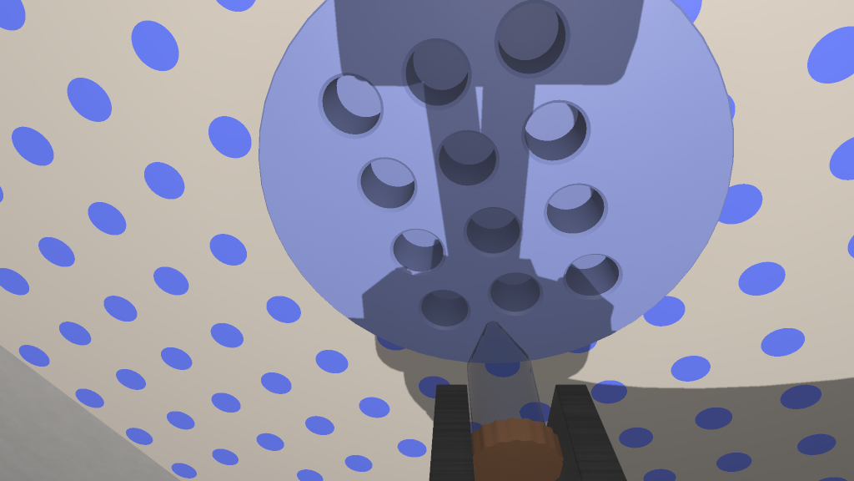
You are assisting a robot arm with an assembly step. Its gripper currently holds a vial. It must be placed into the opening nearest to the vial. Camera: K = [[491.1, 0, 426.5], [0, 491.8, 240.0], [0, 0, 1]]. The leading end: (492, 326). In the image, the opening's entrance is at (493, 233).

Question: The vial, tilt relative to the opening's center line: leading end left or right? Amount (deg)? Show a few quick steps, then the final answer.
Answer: Leading end at (492, 326)
30 mm back along its center line: (505, 411)
If it were straight, that would be at (493, 409)
The difference has a component of 12.8 px right
At about 4.06 px/mm, that's 12.8 / 4.06 = 3.2 mm
Its rear end leans asin(3.2 / 30) = 6° that way, so its leading end points left
Answer: 6° left
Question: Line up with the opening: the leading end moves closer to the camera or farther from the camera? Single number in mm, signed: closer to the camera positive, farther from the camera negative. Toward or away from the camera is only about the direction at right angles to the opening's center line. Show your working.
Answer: Leading end at (492, 326), opening at (493, 233)
Gap along the axis ≈ 50.4 mm
Pushed straight in, it lands at (491, 237)
Its miss has a component of 3.9 px farther from the camera
Scale that way ≈ 2.21 px/mm
Offset = 3.9 / 2.21 = 1.8 mm
Answer: 1.8
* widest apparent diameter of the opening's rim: 53 px
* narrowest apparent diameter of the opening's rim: 45 px
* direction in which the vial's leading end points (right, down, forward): [0.00, -0.55, 0.83]
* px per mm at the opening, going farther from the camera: 2.2
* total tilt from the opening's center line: 6°
